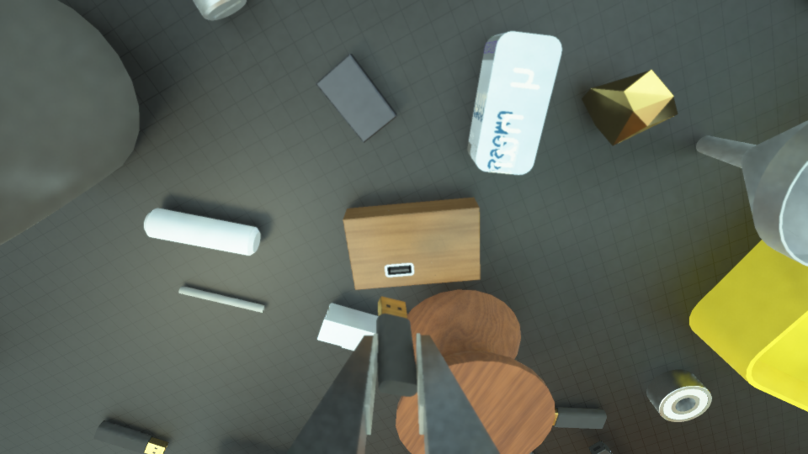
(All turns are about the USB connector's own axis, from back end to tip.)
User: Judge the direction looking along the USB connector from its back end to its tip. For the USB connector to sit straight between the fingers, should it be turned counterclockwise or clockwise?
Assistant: counterclockwise
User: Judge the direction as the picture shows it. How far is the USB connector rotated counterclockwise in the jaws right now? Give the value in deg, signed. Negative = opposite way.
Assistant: -21.7
